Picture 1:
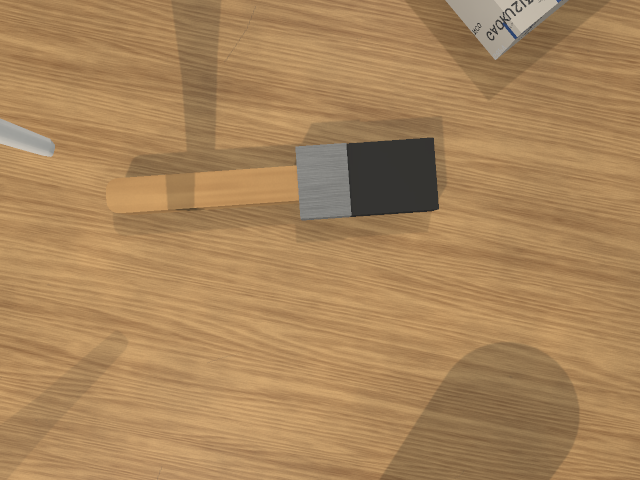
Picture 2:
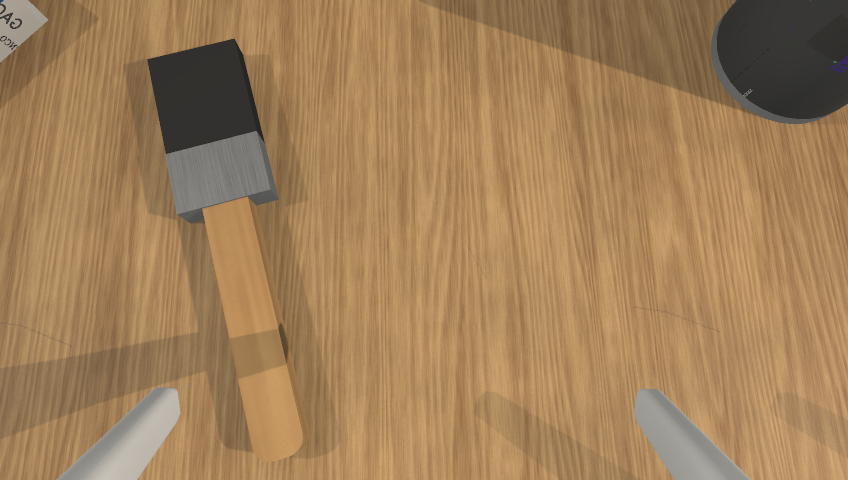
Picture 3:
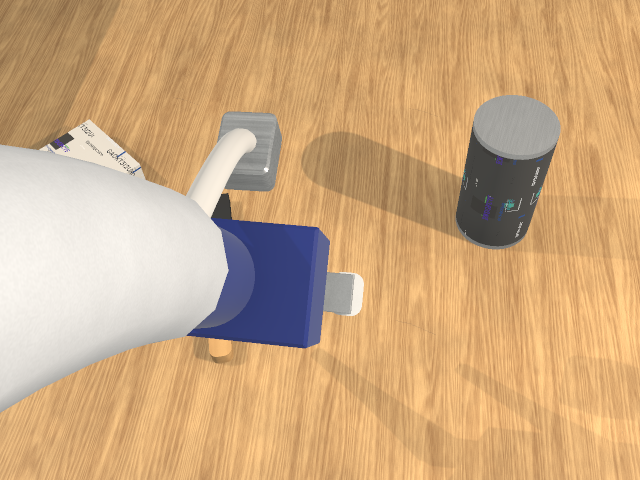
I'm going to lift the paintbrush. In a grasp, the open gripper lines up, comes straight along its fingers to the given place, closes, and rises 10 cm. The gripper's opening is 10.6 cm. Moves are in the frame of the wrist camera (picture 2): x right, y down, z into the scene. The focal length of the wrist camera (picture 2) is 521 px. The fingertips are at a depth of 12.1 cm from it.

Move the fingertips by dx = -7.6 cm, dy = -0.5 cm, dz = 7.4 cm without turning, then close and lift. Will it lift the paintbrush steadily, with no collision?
Yes.
